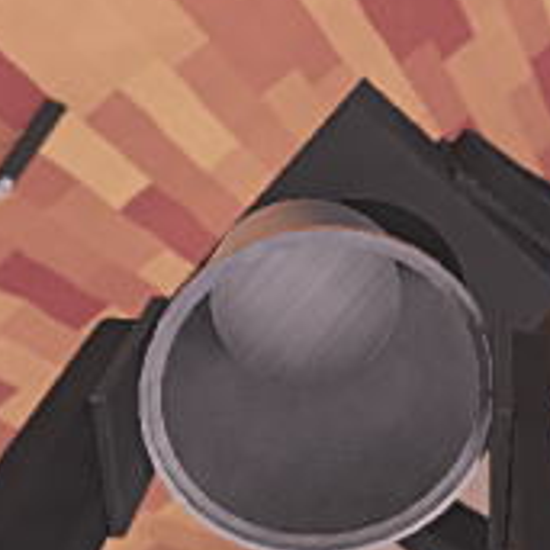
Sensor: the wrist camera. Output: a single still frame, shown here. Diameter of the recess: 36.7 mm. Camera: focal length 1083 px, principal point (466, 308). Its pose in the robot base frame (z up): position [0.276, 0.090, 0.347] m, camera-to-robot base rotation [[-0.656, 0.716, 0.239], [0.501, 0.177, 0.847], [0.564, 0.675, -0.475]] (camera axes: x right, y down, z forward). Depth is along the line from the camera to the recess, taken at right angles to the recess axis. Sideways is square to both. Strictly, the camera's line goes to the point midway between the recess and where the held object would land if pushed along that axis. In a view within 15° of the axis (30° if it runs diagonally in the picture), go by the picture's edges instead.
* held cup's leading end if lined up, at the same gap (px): (359, 311)
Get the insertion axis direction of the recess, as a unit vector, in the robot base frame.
[0.00, 0.75, -0.66]
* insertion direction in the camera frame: [0.00, -0.31, 0.95]
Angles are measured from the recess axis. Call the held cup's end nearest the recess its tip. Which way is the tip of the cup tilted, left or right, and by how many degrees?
Left, 11 degrees
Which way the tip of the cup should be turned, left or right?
It should be turned to the right.
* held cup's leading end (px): (306, 296)
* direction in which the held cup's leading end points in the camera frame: [-0.19, -0.33, 0.93]
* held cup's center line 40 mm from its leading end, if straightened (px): (264, 385)
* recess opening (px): (362, 300)
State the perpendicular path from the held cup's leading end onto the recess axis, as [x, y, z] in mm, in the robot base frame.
[-3.8, 5.6, 6.3]
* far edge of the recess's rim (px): (327, 389)
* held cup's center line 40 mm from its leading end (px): (323, 389)
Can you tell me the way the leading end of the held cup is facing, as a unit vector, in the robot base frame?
[0.11, 0.63, -0.77]
